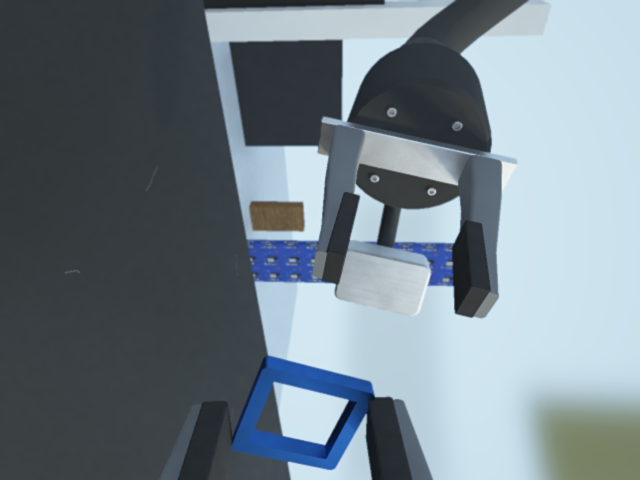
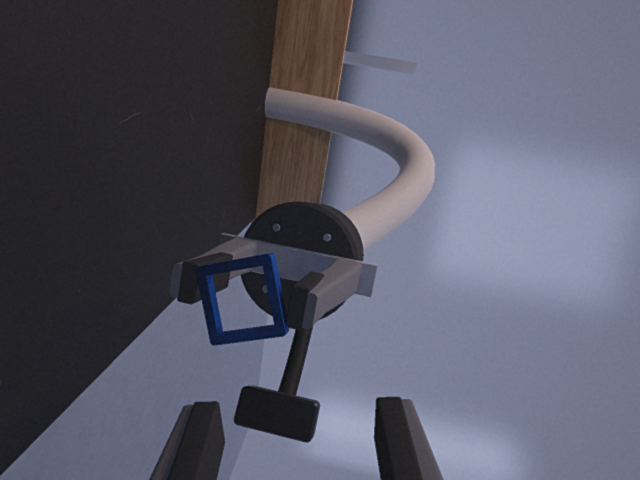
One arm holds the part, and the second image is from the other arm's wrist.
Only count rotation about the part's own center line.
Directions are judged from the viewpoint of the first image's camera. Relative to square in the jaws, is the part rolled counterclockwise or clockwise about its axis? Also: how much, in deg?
21° clockwise
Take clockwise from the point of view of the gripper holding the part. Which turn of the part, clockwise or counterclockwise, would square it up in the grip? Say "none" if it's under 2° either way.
counterclockwise
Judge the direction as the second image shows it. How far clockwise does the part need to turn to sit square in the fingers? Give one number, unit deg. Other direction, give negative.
21
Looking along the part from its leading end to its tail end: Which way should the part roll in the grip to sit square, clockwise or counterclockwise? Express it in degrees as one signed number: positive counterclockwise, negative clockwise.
-21
